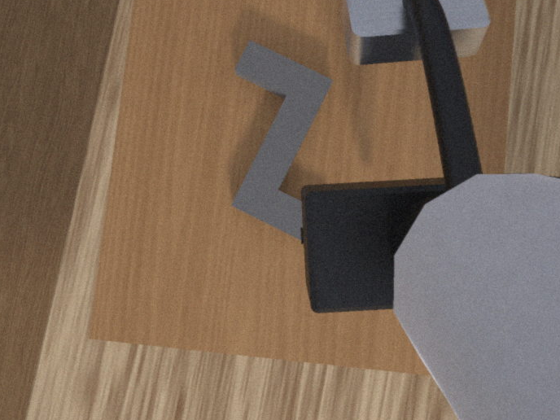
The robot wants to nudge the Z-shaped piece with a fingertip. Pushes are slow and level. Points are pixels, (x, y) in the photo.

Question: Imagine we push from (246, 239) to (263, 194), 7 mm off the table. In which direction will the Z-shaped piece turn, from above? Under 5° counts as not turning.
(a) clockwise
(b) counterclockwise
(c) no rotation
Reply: c
